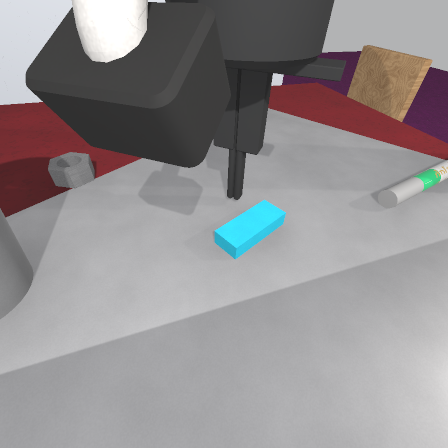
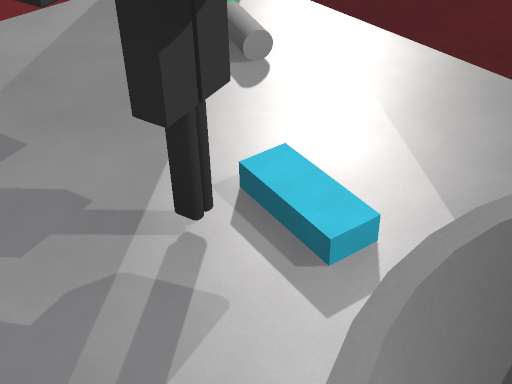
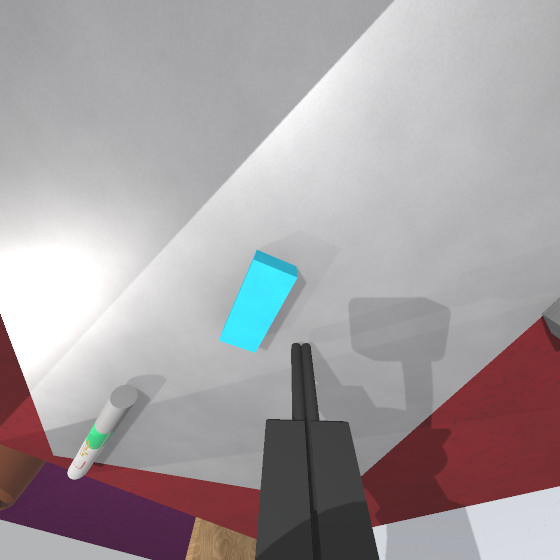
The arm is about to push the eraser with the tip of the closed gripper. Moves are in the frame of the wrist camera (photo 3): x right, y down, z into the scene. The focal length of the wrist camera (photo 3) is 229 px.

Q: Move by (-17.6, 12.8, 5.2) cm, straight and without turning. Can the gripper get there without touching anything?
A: Yes.

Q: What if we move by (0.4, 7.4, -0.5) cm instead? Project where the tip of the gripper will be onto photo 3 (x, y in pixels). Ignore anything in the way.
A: (308, 481)
